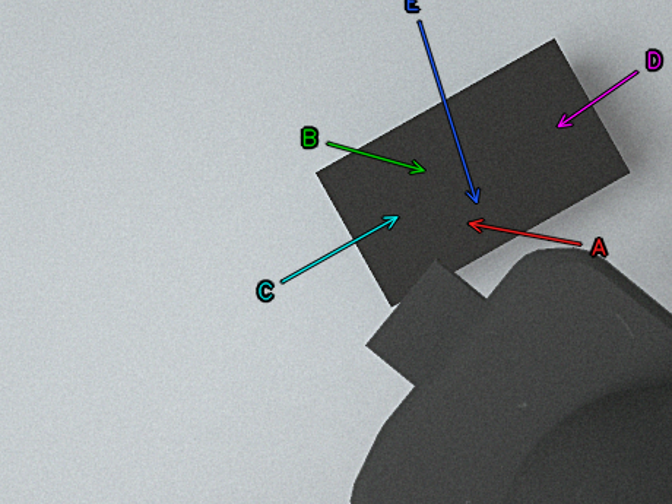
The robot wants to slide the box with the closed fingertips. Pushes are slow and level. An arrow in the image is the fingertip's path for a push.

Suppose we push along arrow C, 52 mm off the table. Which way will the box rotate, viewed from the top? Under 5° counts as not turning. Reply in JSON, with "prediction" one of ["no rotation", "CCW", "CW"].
{"prediction": "no rotation"}

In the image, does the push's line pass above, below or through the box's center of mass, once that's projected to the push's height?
Through it

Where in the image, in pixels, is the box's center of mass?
[472, 179]

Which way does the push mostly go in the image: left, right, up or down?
right
